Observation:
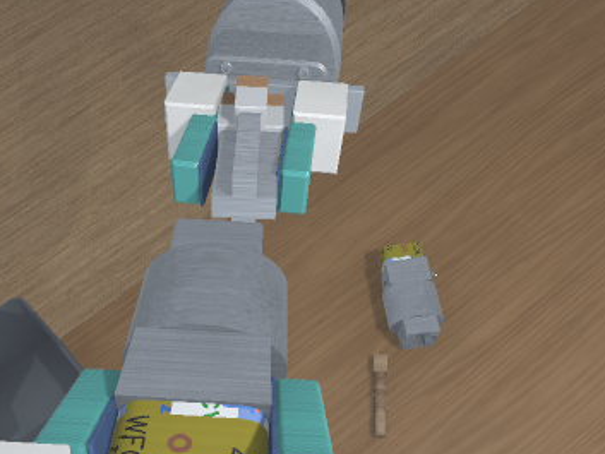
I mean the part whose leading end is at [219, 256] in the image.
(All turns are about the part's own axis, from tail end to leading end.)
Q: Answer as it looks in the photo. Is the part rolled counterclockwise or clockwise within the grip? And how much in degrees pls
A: 0.0°
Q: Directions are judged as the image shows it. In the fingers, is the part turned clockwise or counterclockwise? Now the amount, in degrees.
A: 0.0°
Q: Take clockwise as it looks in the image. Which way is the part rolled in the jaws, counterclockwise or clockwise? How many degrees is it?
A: 0.0°
